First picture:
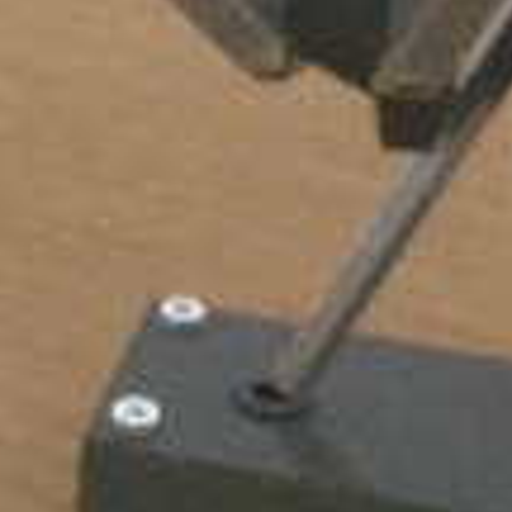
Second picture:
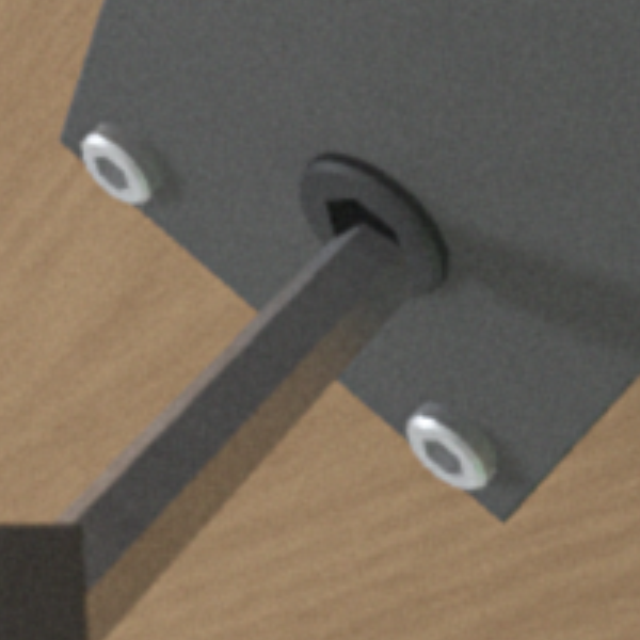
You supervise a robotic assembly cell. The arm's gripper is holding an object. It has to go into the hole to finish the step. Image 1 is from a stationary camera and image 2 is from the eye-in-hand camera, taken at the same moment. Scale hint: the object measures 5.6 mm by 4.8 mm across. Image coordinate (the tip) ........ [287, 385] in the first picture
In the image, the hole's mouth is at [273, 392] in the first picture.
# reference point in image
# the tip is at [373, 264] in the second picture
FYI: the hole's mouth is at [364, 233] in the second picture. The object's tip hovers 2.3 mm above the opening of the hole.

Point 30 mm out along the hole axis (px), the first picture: [294, 175]
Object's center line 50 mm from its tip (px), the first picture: [495, 67]
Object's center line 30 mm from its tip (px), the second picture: [115, 539]
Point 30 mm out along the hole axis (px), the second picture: [44, 598]
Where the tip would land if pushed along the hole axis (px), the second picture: [395, 238]
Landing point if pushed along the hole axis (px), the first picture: [286, 401]
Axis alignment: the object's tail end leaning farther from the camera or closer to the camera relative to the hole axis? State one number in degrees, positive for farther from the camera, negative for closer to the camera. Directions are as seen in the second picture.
-23
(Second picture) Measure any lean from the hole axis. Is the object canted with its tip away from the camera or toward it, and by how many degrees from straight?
Tip away from the camera, 23°
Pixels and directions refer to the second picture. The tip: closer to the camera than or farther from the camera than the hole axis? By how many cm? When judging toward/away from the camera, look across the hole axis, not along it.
Closer, 0.21 cm
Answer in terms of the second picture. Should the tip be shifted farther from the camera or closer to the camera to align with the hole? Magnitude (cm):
Farther, 0.21 cm
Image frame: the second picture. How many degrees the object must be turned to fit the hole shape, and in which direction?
9° clockwise
